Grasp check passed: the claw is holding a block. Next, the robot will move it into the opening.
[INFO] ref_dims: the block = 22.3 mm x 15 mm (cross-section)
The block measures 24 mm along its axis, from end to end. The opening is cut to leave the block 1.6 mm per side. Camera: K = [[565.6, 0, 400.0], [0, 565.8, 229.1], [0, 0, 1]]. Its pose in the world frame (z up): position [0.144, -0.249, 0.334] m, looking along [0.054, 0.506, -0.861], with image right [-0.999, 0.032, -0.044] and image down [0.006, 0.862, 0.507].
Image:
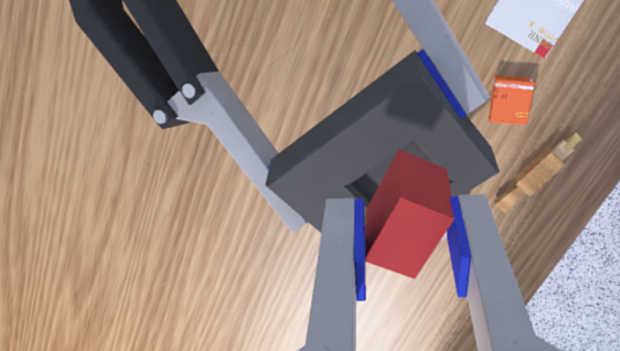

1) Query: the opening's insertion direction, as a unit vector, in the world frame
[0.09, -0.17, -0.98]
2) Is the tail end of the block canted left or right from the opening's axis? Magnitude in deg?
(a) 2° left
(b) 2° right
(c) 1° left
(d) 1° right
a
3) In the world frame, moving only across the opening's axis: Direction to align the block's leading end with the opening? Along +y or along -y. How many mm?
+y, 9.7 mm
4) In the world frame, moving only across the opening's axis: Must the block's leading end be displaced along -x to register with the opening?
No
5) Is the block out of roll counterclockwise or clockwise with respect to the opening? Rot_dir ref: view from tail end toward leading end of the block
Counterclockwise
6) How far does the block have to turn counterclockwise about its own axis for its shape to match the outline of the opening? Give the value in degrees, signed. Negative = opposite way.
-27
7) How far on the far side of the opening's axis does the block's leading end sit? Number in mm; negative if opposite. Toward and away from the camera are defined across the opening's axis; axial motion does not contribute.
-9.8
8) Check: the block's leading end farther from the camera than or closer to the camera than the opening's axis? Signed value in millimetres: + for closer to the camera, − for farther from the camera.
9.8
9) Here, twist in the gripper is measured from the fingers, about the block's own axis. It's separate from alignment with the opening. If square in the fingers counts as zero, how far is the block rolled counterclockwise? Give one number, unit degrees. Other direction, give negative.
-26
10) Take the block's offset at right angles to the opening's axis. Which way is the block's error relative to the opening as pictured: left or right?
Right
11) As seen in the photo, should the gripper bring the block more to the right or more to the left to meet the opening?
It should bring it more to the left.
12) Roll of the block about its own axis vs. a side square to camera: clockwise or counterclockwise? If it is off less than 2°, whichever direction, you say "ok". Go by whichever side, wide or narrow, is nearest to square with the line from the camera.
Clockwise
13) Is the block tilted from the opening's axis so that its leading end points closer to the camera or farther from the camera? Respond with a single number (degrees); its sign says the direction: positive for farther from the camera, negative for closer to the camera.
3
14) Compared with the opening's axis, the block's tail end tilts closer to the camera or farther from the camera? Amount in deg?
Closer, 3°
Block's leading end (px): (405, 189)
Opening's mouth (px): (399, 183)
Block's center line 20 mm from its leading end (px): (407, 231)
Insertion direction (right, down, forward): [-0.05, -0.64, 0.77]
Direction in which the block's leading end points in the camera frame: [-0.02, -0.60, 0.80]
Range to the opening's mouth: 18.3 cm
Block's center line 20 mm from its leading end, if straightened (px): (410, 234)
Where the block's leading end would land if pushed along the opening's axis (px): (402, 157)
